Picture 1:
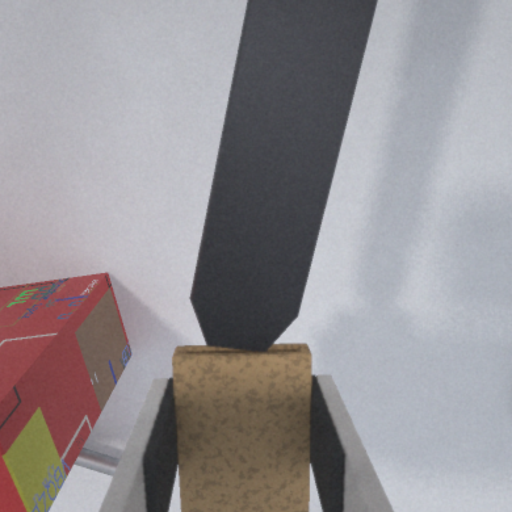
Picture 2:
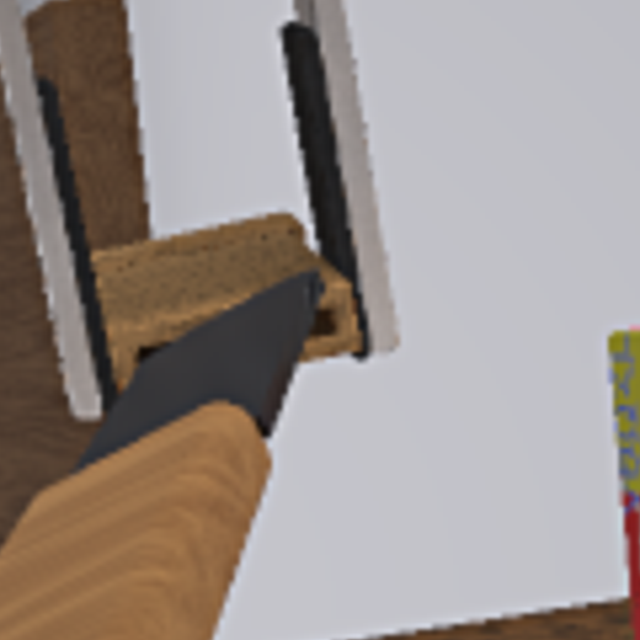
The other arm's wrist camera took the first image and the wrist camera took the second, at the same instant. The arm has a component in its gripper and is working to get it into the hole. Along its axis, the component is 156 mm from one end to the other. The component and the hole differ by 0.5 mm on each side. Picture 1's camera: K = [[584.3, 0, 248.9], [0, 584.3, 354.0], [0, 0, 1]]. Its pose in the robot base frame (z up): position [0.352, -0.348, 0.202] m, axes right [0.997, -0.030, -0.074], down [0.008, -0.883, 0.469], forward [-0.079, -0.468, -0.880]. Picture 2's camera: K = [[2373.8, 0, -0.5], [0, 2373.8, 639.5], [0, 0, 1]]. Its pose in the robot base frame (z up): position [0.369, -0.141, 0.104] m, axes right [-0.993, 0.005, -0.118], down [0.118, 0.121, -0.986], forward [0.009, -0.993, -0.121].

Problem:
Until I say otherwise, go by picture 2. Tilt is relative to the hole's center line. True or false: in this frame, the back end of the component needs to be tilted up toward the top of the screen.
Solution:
True
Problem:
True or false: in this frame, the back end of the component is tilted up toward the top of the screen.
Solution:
False
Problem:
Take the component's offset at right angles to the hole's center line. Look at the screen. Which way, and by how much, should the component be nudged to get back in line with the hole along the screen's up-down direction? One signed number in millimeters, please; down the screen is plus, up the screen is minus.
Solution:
+4.0 mm
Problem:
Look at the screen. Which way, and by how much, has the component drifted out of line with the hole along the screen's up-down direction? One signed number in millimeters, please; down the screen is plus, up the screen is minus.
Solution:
-4.0 mm
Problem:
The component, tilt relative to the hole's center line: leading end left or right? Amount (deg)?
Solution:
13 degrees right
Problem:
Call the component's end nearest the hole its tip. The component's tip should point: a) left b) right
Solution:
a
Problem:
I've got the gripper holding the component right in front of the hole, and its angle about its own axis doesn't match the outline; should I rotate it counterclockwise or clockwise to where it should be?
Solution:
Rotate it 18° clockwise.
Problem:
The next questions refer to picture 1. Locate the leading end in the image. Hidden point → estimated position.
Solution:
(236, 348)
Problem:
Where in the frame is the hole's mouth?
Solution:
(241, 349)
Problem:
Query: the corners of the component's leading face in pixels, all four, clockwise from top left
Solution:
(206, 344), (263, 350), (265, 352), (207, 346)
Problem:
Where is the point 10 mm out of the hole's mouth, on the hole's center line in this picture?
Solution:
(240, 299)
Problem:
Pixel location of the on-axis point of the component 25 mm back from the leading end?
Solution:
(266, 215)
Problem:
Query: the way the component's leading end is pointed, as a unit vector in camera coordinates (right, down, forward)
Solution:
[-0.22, 0.93, 0.29]
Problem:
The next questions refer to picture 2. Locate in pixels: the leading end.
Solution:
(240, 307)
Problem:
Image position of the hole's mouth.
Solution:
(236, 342)
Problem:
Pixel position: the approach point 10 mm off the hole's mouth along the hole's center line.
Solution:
(247, 359)
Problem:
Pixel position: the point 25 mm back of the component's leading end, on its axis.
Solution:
(213, 361)
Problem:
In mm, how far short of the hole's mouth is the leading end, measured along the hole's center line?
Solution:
1.5 mm
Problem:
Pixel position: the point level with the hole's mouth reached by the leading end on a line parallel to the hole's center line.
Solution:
(239, 305)
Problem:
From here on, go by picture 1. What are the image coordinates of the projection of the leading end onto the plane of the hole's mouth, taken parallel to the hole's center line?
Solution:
(236, 355)
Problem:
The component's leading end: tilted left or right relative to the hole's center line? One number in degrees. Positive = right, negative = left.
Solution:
-13
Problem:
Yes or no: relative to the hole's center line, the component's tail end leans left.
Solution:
no
